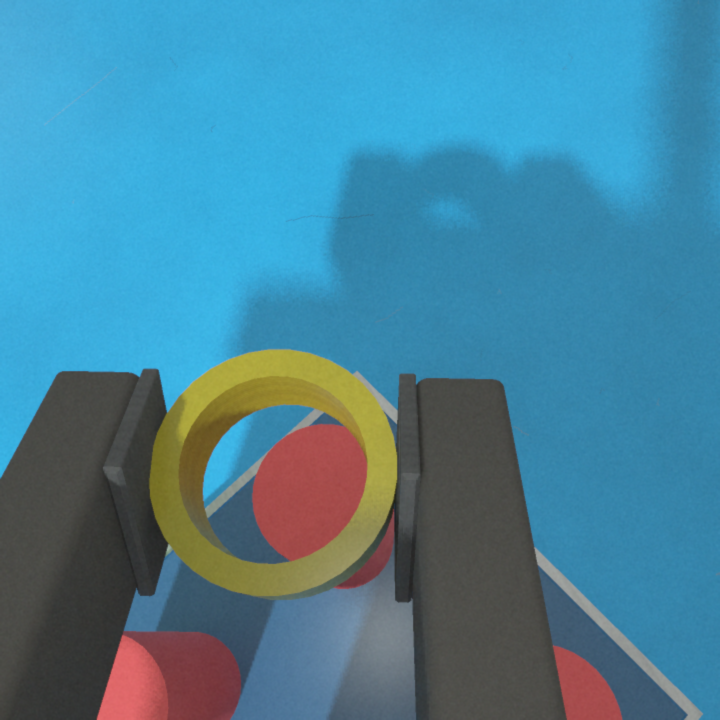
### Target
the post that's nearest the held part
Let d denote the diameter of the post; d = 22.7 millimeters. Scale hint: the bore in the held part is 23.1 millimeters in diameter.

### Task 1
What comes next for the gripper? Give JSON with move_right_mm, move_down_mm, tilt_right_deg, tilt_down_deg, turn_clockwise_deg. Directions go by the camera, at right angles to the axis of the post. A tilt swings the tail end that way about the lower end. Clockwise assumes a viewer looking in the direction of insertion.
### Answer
{"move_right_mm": 3.9, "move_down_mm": -1.5, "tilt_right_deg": 0, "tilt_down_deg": 0, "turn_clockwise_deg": 0}
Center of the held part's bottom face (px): (286, 485)
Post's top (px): (323, 493)
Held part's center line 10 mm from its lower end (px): (276, 471)
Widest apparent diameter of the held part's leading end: 223 px
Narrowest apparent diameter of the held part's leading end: 214 px
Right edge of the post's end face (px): (395, 493)

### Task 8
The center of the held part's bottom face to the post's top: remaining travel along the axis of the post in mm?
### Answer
Can't tell exactly from nearly end-on: about 10 to 23 mm. A side view would settle it.
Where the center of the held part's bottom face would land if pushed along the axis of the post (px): (299, 503)
